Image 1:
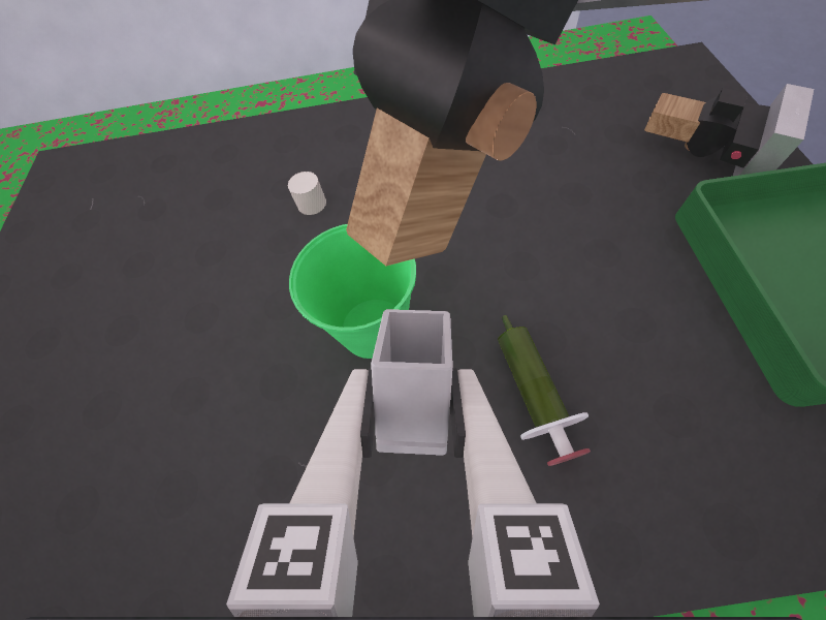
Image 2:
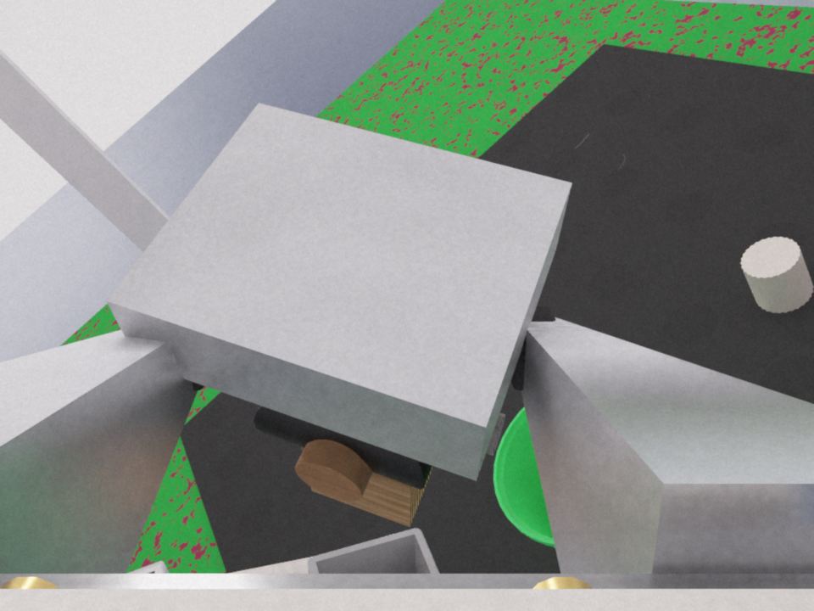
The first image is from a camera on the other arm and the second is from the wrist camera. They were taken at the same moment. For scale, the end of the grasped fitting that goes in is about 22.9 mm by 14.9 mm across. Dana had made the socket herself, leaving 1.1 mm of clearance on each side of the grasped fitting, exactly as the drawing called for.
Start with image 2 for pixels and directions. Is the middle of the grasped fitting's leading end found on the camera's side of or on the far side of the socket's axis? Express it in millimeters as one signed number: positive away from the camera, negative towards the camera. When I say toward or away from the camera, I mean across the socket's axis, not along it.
+5.1
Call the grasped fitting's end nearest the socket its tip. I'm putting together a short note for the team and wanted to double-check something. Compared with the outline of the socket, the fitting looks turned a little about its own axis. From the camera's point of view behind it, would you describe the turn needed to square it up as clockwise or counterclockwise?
Counterclockwise
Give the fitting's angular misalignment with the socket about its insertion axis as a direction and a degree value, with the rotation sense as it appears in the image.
clockwise 39 deg
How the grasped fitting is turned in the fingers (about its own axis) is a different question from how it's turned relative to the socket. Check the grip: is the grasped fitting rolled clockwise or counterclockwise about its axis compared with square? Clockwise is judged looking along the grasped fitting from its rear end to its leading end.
Clockwise
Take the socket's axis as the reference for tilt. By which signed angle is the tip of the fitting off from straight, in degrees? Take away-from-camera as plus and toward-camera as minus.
+19°
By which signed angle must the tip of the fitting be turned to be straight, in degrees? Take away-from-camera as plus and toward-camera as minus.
-19°
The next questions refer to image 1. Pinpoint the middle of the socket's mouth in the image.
(414, 335)
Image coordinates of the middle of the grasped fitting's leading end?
(397, 243)
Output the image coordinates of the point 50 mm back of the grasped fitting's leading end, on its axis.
(476, 12)
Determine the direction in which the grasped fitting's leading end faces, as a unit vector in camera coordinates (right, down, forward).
[-0.32, 0.77, 0.56]
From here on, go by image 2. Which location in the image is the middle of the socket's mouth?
(375, 576)
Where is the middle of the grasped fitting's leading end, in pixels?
(373, 480)
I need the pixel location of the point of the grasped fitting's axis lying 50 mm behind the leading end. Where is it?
(363, 357)
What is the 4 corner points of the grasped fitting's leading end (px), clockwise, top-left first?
(341, 437), (430, 468), (408, 526), (315, 492)
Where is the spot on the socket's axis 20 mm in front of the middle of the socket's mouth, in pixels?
(371, 519)
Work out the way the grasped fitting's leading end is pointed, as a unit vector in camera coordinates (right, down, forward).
[0.00, 0.60, 0.80]
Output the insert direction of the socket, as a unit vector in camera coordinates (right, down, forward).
[0.03, 0.83, 0.56]
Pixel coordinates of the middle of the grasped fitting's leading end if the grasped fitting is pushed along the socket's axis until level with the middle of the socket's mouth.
(378, 557)
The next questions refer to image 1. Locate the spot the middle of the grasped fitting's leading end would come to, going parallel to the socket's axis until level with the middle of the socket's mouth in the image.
(398, 330)
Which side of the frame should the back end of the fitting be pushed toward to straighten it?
Left
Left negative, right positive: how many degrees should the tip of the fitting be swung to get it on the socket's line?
18°
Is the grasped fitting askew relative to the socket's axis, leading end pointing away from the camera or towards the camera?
Away
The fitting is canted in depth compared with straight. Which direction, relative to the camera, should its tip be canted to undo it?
Toward the camera
